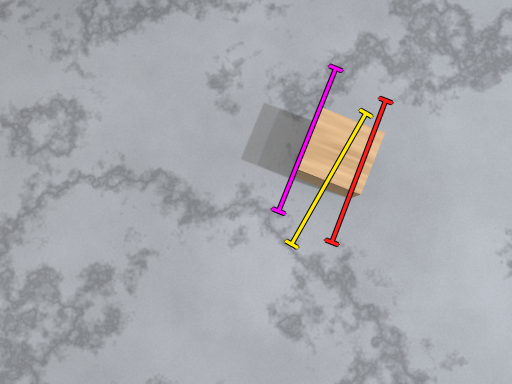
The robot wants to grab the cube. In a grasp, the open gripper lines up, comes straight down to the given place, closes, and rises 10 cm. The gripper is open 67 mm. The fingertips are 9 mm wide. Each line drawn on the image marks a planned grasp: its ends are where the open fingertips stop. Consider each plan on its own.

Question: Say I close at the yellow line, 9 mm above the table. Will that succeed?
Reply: Yes.

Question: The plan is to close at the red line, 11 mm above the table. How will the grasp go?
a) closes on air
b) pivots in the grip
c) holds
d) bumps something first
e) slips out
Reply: c
